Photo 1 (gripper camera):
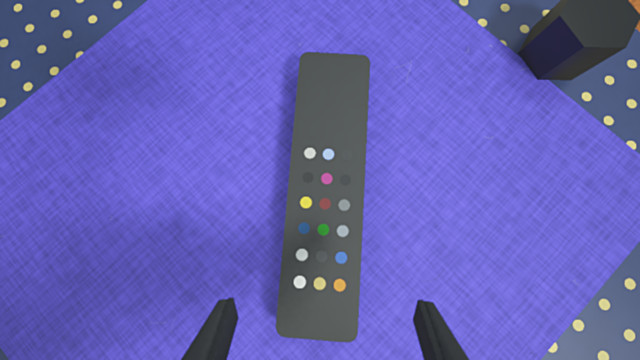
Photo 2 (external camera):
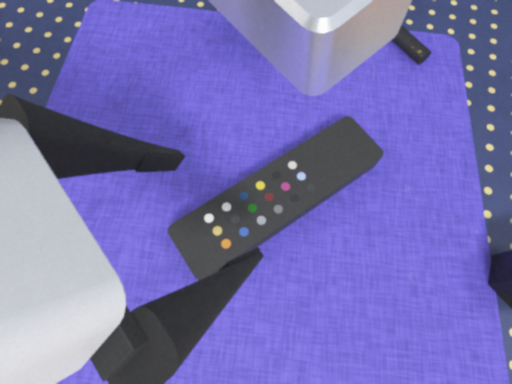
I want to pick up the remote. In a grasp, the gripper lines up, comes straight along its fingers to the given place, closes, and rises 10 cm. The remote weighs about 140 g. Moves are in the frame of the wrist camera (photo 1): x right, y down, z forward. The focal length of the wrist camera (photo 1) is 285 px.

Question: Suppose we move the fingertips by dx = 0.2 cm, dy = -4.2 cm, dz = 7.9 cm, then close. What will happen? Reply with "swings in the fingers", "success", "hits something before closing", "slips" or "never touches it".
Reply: success

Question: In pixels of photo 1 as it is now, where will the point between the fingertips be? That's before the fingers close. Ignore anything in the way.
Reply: (326, 192)

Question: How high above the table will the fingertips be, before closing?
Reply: 0.8 cm

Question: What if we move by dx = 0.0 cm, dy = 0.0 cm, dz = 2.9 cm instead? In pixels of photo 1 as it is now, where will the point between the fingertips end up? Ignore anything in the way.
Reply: (324, 282)

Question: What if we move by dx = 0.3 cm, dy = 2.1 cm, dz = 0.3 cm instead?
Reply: (332, 356)

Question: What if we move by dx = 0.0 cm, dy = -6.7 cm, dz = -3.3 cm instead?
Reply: (327, 119)

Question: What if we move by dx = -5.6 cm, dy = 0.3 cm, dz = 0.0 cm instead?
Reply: (183, 315)

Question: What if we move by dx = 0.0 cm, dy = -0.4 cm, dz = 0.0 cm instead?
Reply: (325, 298)

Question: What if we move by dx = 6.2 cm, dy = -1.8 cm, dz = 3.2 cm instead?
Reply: (447, 244)

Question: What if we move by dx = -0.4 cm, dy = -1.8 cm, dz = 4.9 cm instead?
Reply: (317, 237)

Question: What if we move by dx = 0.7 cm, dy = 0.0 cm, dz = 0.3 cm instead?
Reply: (342, 305)
